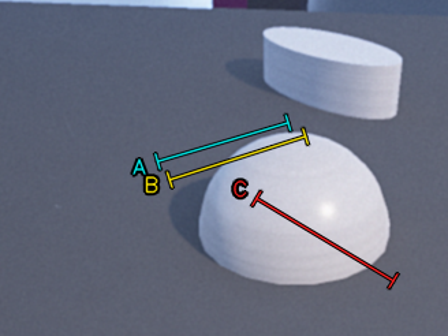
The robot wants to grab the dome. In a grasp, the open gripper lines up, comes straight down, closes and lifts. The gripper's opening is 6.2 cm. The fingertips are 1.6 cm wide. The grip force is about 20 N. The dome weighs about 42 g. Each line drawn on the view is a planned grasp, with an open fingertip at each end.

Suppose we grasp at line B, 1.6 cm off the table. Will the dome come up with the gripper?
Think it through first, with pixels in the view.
Open fingertips: [169, 179] and [305, 136]
Way in: clear.
The fingers overlap it by 0.7 cm from their tips.
They only catch its edge, so the first finger pushes it aside.
Answer: No.
